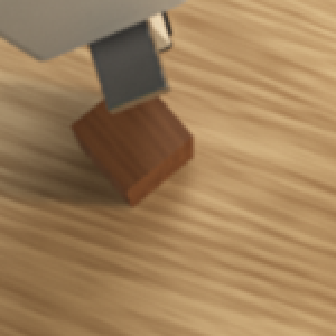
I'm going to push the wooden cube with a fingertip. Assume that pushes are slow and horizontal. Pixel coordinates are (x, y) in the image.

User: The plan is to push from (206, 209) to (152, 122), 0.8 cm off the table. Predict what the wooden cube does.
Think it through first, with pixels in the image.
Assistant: In the image, it goes mostly up.
The center of mass is at (134, 142). Projected to the push's height, it's at (136, 148).
The push's line passes right of the center of mass.
Pushing up, right of the center of mass, turns it counterclockwise.
Answer: It slides, and turns counterclockwise by about 50° (seen from above).
